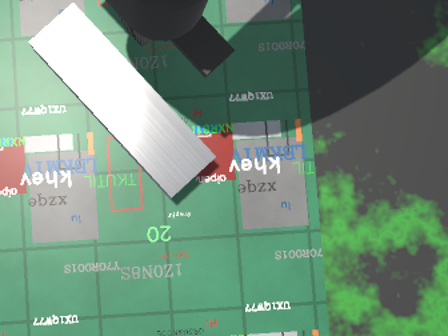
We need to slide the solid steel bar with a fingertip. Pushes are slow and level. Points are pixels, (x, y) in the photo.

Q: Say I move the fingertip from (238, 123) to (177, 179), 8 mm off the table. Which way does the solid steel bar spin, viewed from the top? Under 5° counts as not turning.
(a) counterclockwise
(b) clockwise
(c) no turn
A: b
